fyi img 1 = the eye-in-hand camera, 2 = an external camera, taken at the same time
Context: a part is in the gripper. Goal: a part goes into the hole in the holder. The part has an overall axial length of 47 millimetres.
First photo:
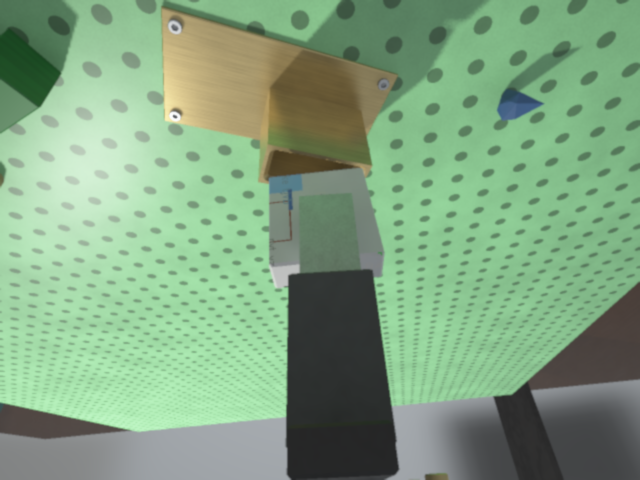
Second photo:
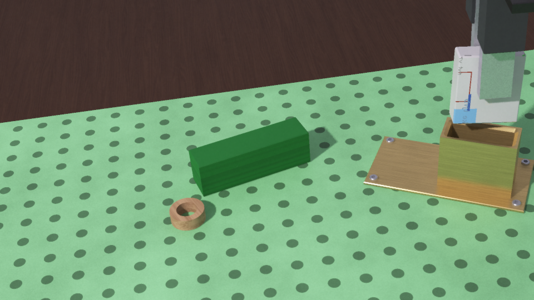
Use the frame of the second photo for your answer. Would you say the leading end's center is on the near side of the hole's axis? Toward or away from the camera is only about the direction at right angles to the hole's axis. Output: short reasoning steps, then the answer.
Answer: The second photo: leading end at [482, 117], hole at [481, 132]
The first photo: leading end at [316, 184], hole at [314, 174]
Let g be the gap along the axis, d the offset away from the second photo's camera, and s the offset to the right in the second photo
s ≈ 0.0 mm
In the second photo it looks 9.2 mm out along the axis: 0.81 g + 0.59 d = 9.2
In the first photo it looks 4.6 mm out along the axis: 0.7 g - 0.69 d + 0.17 s = 4.6
Solving: g = 9.3 mm, d = 2.8 mm
So: no
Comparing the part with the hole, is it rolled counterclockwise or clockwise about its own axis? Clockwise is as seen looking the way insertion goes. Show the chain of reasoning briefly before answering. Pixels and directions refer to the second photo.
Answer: Across its leading end, its midline runs from [452, 118] to [512, 117]
Matched to the hole, that would run from [452, 113] to [513, 122]
So it's rolled about 21° counterclockwise
So: counterclockwise
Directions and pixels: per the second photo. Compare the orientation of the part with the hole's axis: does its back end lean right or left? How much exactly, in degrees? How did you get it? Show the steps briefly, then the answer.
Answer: Leading end at [482, 117]
10 mm back along its center line: [484, 104]
If it were straight, that would be at [483, 104]
The difference has a component of 0.2 px right
At about 1.65 px/mm, that's 0.2 / 1.65 = 0.1 mm
Its back end leans asin(0.1 / 10) = 1° that way, so its leading end points left
So: 1 degree right
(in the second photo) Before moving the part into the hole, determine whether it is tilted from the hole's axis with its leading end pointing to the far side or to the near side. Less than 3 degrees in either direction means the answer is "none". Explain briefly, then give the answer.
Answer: If it were straight, the part would be seen about 55° from end-on
It's seen about 61° from end-on
Its back end leans 61 - 55 = 6° to the far side, so its leading end points to the near side
So: near side
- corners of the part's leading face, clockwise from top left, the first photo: [271, 177], [360, 168], [359, 191], [275, 200]
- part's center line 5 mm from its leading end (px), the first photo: [317, 192]
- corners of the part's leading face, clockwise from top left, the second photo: [450, 113], [510, 112], [515, 122], [454, 123]
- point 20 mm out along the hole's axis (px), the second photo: [483, 106]
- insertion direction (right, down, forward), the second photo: [0.08, 0.79, 0.60]
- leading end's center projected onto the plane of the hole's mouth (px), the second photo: [481, 129]
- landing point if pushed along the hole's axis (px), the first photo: [315, 169]
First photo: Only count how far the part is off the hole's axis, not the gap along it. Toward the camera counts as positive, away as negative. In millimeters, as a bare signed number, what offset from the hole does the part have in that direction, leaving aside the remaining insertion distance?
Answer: 2.8
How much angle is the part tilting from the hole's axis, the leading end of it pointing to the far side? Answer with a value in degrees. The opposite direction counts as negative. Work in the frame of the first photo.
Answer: 5
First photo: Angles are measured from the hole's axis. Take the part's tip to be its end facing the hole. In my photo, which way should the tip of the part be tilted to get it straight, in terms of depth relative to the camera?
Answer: Toward the camera
